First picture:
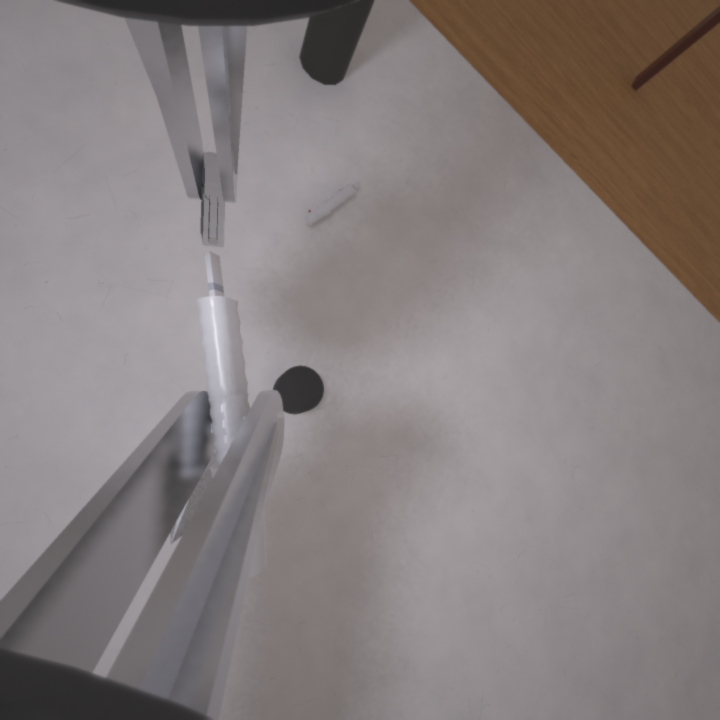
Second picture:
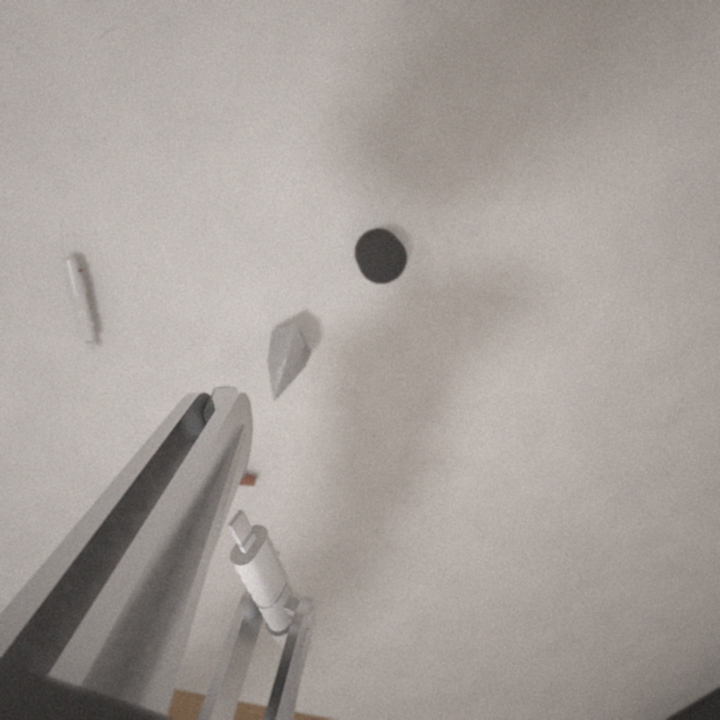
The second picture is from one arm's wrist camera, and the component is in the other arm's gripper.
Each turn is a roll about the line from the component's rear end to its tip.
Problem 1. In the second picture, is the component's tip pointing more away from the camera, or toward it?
toward
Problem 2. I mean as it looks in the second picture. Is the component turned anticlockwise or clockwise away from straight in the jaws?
clockwise
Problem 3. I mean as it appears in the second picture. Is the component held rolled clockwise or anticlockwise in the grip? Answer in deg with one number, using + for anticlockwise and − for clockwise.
-7
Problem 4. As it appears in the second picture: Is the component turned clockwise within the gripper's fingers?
yes
